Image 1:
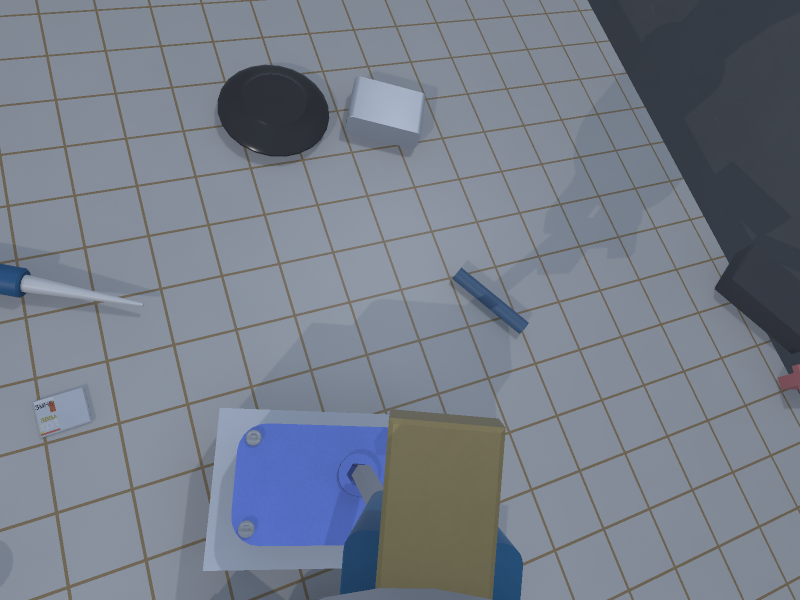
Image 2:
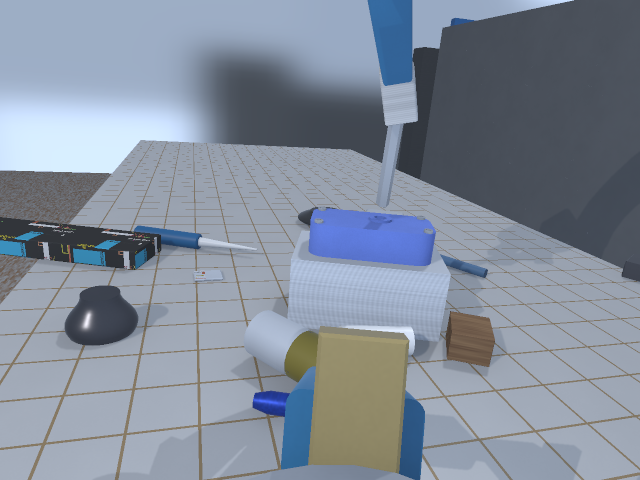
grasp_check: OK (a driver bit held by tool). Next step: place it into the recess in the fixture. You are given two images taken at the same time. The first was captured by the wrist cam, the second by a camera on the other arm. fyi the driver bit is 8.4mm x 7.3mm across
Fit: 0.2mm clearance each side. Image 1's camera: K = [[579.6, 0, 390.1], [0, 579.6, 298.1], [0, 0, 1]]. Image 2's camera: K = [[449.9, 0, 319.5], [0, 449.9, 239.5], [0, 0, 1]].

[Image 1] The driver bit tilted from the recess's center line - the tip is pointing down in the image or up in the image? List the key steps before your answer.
Tip at [363, 474]
10 mm back along its center line: [368, 483]
If it were straight, that would be at [368, 472]
The difference has a component of 11.2 px down in the image
At about 3.09 px/mm, that's 11.2 / 3.09 = 3.6 mm
Its back end leans asin(3.6 / 10) = 21° that way, so its tip points up in the image
Answer: up

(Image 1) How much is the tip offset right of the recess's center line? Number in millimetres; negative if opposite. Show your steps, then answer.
Tip at [363, 474], recess at [358, 474]
Gap along the axis ≈ 9.0 mm
Pushed straight in, it lands at [358, 476]
Its miss has a component of 0.1 px right
Scale that way ≈ 2.68 px/mm
Offset = 0.1 / 2.68 = 0.0 mm
Answer: 0.0

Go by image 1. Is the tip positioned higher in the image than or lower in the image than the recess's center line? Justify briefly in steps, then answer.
Tip at [363, 474], recess at [358, 474]
Gap along the axis ≈ 9.0 mm
Pushed straight in, it lands at [358, 476]
Its miss has a component of 2.3 px down in the image
Scale that way ≈ 2.83 px/mm
Offset = 2.3 / 2.83 = 0.8 mm
Answer: lower
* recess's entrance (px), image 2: [380, 217]
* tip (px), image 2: [382, 204]
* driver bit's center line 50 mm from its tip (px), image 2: [394, 132]
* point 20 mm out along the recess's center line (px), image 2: [384, 187]
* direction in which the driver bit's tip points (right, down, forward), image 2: [-0.05, 0.77, 0.64]
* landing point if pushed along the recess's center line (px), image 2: [380, 217]

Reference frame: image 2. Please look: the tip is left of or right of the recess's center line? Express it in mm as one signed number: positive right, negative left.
+0.1
